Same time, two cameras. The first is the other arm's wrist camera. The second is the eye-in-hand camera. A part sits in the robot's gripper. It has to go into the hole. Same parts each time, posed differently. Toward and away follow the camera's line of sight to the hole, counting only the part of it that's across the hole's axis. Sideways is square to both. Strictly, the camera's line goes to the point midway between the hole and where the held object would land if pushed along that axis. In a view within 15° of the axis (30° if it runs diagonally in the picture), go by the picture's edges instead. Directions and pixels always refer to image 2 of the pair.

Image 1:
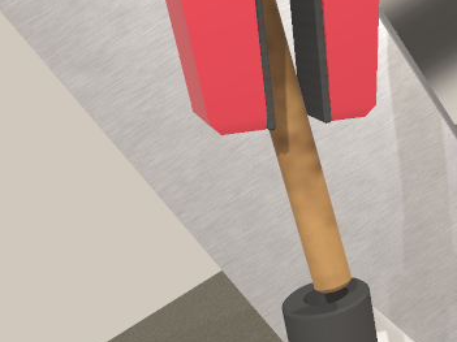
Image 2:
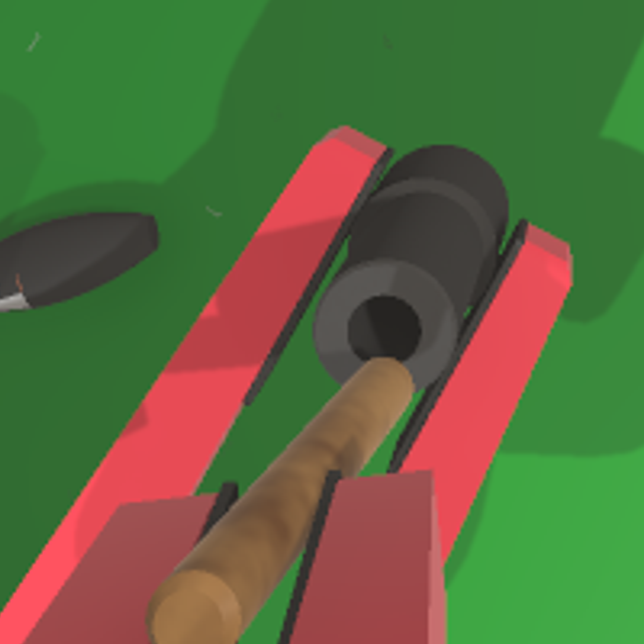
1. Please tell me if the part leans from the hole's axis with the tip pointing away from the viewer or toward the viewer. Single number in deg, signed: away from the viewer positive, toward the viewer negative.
5
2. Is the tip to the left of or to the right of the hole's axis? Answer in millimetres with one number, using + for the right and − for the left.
2
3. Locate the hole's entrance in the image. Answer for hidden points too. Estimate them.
[384, 331]

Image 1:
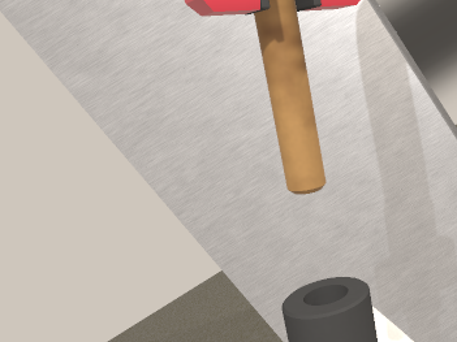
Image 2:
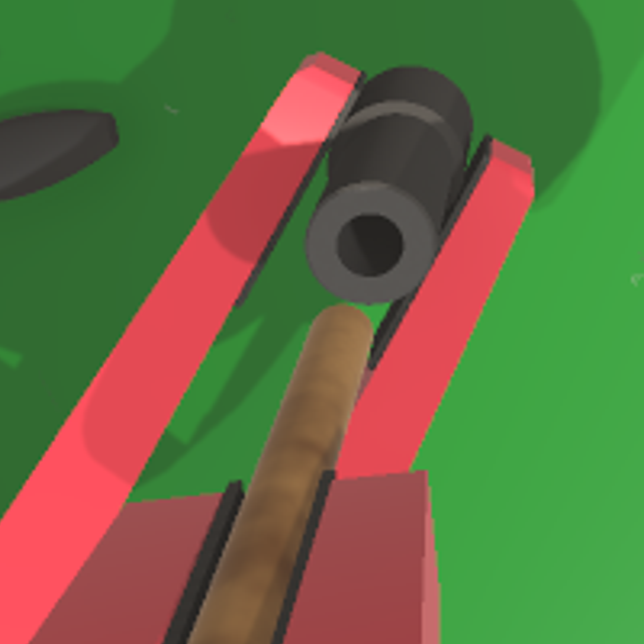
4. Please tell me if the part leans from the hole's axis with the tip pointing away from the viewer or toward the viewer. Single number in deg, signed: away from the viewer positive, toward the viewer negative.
0
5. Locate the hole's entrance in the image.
[370, 245]

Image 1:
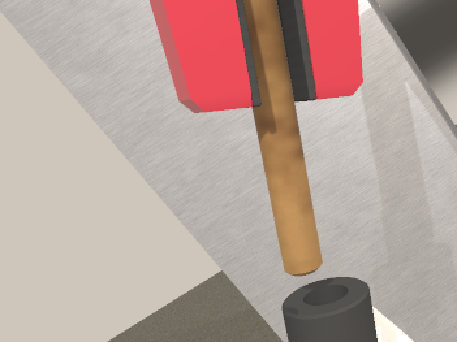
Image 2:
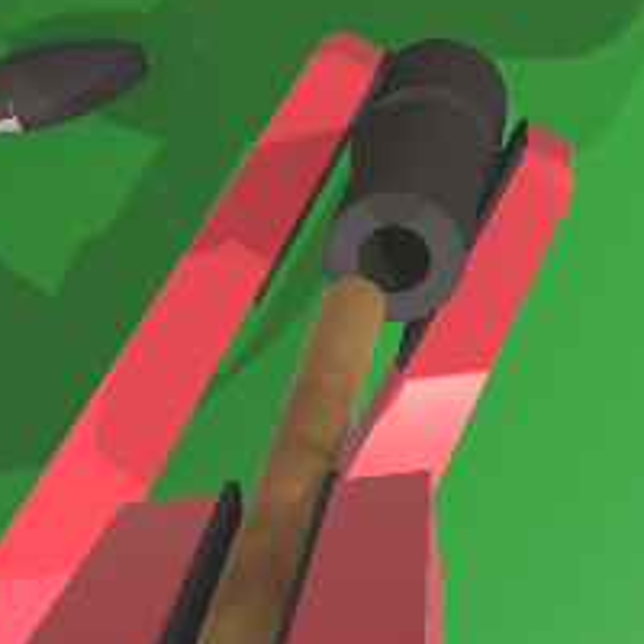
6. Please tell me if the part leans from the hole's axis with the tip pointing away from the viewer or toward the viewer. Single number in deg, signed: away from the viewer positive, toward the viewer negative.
-2
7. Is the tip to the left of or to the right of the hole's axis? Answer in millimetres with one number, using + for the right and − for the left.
-2
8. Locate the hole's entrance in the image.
[394, 259]
